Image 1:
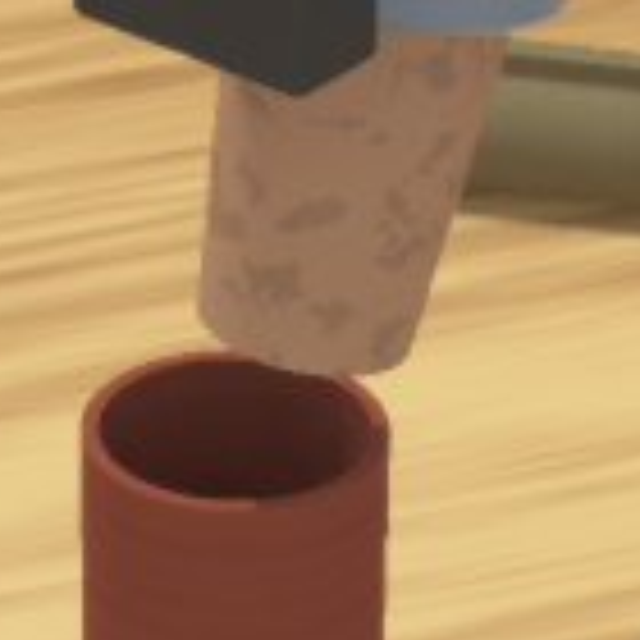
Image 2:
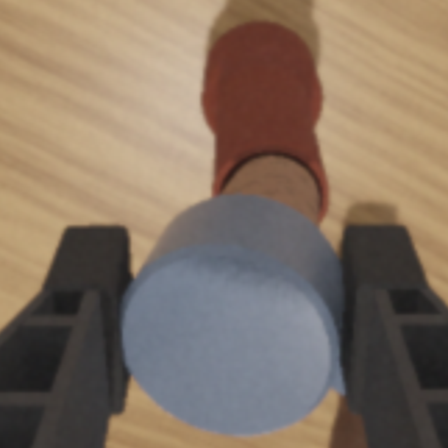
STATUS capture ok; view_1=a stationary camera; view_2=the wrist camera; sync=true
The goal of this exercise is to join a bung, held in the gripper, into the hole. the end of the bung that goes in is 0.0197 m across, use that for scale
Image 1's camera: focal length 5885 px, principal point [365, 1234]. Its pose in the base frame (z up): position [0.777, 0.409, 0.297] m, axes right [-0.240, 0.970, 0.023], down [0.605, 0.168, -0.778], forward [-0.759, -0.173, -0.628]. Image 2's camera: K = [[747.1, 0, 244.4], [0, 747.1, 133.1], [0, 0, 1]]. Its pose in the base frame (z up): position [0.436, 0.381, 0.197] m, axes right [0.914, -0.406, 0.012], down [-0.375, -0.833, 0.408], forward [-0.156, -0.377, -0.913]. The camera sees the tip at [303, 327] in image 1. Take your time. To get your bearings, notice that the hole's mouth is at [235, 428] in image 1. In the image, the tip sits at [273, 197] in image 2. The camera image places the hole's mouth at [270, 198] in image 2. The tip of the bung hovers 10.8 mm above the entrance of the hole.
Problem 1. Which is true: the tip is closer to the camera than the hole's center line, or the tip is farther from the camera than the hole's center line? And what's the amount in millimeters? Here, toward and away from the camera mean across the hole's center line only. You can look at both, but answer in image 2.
closer, 6 mm

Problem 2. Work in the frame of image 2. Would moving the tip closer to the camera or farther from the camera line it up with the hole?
farther

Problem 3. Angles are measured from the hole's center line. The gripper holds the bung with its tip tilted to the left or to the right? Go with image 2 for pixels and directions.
The tip is tilted to the right.

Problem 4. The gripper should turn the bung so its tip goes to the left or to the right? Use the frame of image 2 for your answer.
So the tip goes to the left.

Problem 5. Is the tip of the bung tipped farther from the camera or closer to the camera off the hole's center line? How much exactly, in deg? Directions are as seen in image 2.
farther, 5 degrees

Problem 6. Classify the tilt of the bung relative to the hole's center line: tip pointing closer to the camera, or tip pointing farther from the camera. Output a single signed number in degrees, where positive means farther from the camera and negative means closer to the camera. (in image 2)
5
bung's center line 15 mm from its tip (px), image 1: [343, 135]
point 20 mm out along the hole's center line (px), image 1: [237, 187]
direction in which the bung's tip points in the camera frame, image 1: [-0.19, 0.82, 0.54]
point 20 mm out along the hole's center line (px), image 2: [275, 256]
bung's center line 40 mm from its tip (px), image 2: [231, 328]
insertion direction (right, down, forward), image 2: [-0.01, -0.41, 0.91]
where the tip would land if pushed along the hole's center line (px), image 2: [271, 170]
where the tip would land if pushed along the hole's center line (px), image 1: [301, 456]

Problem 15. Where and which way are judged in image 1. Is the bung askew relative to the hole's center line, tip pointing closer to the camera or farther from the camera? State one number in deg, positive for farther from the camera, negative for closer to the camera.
-6
